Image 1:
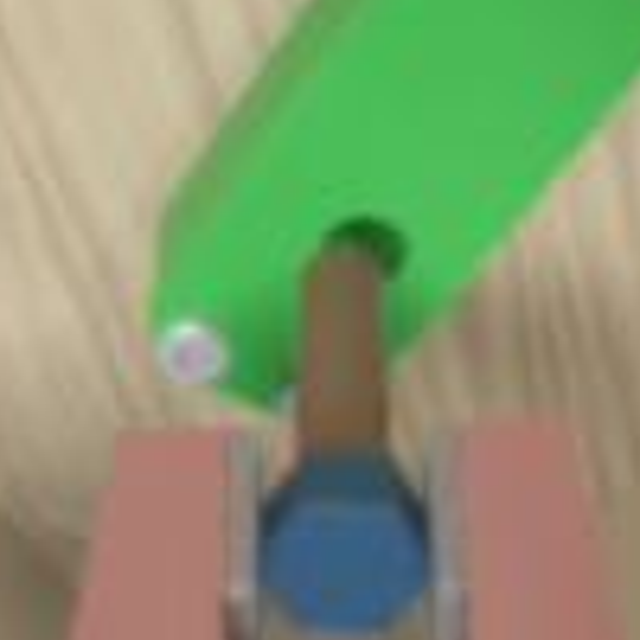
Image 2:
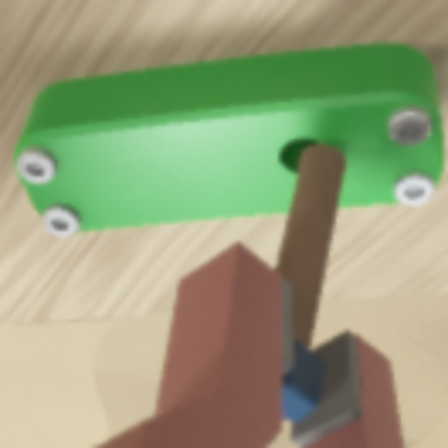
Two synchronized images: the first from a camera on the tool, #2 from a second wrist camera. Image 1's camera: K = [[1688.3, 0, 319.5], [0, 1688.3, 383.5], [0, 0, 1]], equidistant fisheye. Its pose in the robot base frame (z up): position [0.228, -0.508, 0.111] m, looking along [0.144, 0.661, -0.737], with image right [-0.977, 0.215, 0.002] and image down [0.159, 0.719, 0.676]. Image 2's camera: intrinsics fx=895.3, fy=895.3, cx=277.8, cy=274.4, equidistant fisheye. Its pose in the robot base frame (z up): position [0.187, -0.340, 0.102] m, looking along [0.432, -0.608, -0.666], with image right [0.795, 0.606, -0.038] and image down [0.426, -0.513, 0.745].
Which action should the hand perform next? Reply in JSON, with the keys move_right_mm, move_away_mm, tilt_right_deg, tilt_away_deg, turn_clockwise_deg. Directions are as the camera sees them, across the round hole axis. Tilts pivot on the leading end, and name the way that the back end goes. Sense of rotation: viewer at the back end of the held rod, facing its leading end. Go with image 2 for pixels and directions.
{"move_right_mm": -3.4, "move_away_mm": 0.0, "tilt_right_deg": 9, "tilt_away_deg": -8, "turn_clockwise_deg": 0}
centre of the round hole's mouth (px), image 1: (364, 251)
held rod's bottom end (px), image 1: (340, 281)
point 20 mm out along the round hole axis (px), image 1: (369, 404)
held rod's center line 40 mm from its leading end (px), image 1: (344, 542)
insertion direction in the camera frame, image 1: [0.00, -0.68, 0.74]
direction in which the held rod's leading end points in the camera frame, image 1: [0.00, -0.51, 0.86]
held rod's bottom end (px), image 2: (324, 160)
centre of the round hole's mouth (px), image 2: (303, 156)
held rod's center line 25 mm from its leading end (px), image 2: (296, 288)
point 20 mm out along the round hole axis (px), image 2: (300, 245)
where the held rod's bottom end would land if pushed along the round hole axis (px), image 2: (324, 156)
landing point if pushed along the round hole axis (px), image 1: (340, 275)
